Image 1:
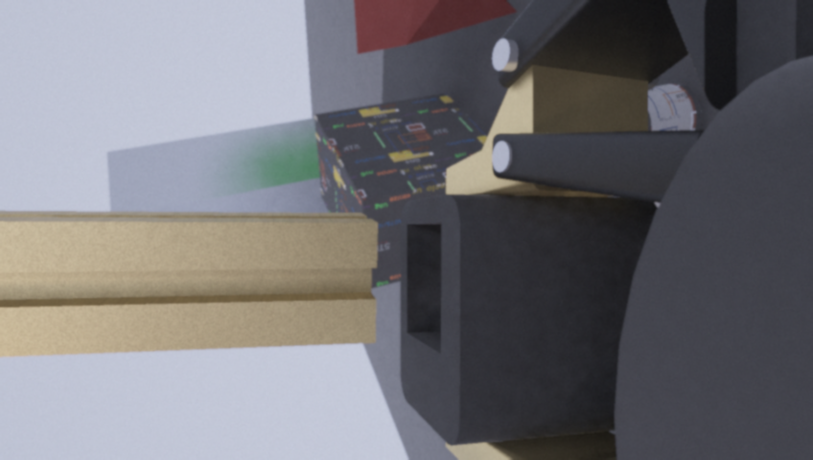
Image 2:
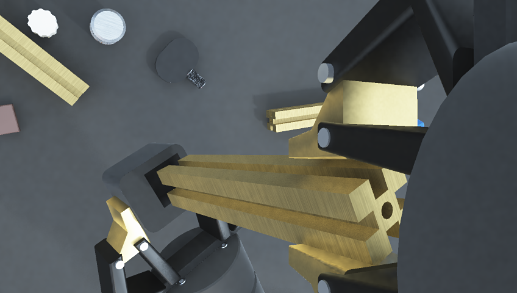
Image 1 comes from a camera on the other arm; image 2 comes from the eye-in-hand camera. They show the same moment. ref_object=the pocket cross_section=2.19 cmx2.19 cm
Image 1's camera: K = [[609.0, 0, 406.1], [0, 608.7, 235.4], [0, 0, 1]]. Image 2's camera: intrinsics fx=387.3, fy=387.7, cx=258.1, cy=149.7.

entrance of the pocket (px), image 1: (422, 282)
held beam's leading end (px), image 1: (367, 272)
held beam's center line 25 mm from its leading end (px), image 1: (223, 274)
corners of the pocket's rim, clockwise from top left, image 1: (407, 224), (441, 222), (441, 353), (406, 332)
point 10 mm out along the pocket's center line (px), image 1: (369, 283)
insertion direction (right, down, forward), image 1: [0.97, 0.00, 0.26]
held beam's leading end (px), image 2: (181, 179)
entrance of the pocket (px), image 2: (170, 180)
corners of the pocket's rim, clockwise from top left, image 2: (143, 174), (177, 152), (195, 185), (164, 208)
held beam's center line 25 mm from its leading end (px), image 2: (201, 182)
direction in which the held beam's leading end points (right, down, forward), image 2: [-0.55, 0.01, 0.84]
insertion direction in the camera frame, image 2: [-0.57, -0.04, 0.82]
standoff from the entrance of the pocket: 10.2 mm
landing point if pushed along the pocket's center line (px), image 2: (173, 177)
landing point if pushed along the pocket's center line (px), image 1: (422, 272)
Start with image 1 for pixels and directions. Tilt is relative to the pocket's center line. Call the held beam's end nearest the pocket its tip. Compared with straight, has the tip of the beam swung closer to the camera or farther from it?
closer
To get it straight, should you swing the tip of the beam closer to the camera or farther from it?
farther
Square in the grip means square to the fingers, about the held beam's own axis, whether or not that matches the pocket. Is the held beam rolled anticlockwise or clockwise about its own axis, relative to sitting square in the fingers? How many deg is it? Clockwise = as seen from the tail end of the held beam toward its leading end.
26 degrees anticlockwise
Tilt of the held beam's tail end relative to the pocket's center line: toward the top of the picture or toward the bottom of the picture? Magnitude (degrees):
0 degrees
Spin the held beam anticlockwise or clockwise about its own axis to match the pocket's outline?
anticlockwise
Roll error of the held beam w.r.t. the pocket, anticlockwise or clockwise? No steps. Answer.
clockwise
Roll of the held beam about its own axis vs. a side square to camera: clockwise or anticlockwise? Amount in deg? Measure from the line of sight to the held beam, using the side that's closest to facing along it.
10 degrees clockwise
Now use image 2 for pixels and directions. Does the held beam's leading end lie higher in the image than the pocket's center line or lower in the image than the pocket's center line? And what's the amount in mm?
1.6 mm higher
